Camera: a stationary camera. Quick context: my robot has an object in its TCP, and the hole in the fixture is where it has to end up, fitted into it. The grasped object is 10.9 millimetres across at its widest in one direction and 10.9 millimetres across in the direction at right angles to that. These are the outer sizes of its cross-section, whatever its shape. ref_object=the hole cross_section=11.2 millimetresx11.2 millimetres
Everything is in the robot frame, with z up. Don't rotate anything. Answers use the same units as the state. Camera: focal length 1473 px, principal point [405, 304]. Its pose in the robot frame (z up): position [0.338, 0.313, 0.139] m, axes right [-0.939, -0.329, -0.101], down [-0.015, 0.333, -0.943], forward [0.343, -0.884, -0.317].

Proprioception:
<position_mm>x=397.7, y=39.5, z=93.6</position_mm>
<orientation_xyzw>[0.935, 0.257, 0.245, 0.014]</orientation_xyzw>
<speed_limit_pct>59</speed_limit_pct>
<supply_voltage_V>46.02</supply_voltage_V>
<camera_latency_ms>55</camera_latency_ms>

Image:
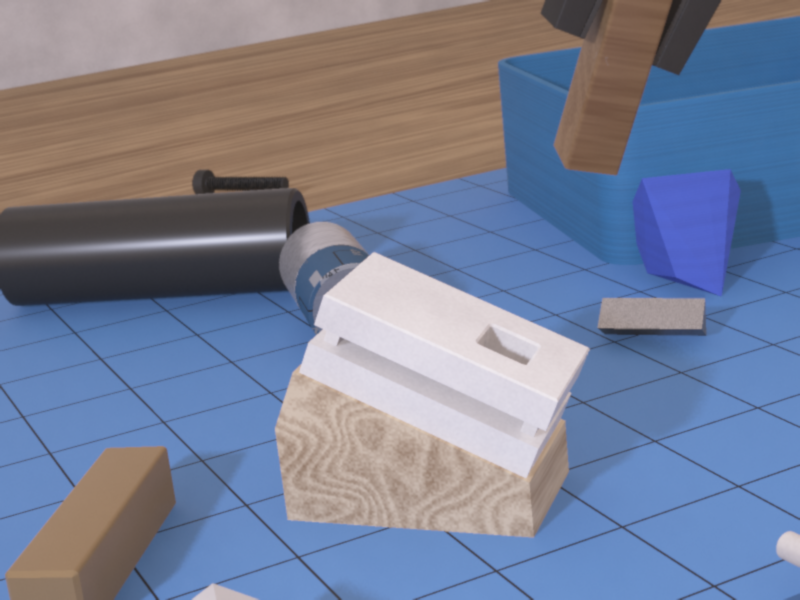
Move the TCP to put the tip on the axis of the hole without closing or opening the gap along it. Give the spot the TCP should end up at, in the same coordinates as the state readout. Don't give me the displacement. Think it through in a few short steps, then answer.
Now at x=397.7, y=39.5, z=93.6
Move by x=0.6, y=1.7, z=0.3
x: 397.7 + 0.6 = 398.3
y: 39.5 + 1.7 = 41.2
z: 93.6 + 0.3 = 93.9
=> x=398.3, y=41.2, z=93.9
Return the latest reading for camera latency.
55 ms
